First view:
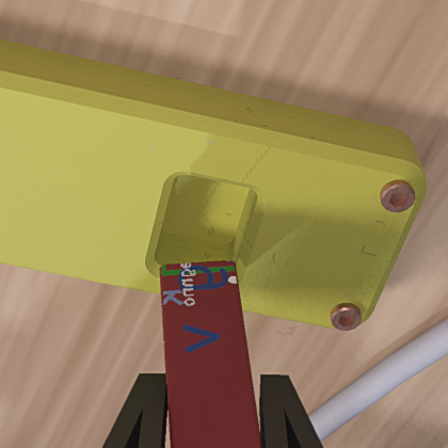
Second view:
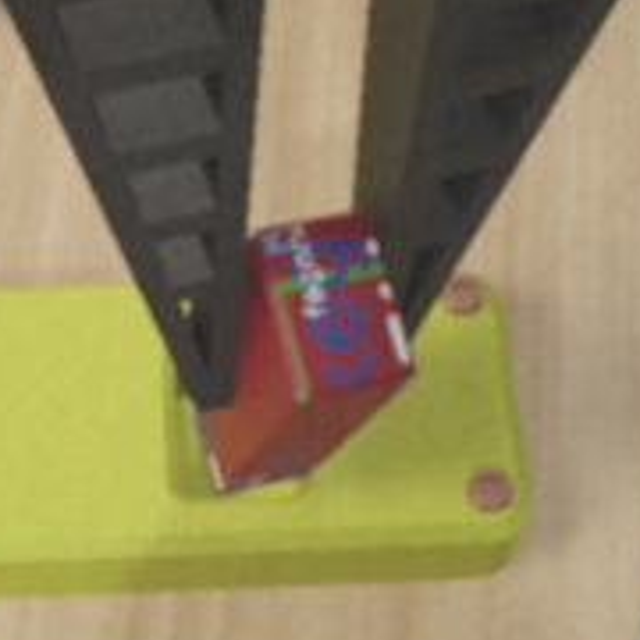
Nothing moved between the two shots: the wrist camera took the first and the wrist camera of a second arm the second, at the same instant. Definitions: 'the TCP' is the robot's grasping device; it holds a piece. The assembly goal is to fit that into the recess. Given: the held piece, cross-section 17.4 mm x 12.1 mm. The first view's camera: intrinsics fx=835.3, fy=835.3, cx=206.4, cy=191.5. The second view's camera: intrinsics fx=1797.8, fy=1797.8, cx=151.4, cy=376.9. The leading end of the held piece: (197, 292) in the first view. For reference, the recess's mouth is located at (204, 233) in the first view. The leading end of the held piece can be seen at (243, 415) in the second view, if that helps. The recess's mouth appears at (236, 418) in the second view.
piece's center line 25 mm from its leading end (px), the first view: (211, 431)
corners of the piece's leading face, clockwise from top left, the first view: (163, 264), (230, 259), (227, 317), (166, 321)
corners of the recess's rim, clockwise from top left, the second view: (172, 349), (291, 344), (303, 490), (180, 495)
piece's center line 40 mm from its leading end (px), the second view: (333, 303)
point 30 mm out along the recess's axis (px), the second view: (244, 287)
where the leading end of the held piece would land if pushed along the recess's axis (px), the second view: (241, 454)
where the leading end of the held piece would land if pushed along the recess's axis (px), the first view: (199, 255)
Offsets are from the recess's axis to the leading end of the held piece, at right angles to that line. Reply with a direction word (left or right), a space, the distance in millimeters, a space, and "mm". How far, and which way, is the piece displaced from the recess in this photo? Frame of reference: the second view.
right 0.8 mm
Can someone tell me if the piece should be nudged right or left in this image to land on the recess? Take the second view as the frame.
It should be nudged left.
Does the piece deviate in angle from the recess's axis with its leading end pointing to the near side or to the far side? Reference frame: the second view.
far side
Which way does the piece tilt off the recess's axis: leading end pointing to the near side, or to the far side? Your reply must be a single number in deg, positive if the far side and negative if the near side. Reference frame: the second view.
12
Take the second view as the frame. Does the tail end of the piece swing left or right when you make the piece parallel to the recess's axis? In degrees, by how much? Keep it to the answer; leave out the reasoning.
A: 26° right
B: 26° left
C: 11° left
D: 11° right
C
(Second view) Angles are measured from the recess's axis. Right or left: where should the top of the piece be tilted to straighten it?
left
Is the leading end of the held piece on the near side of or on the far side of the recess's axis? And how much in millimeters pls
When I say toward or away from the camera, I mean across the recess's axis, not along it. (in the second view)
near side, 4.8 mm
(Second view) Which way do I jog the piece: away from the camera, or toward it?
away
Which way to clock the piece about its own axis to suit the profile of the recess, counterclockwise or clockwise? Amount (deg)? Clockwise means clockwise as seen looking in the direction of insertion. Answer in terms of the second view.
clockwise, 13°
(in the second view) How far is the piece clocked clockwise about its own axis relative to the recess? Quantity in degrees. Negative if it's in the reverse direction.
-13
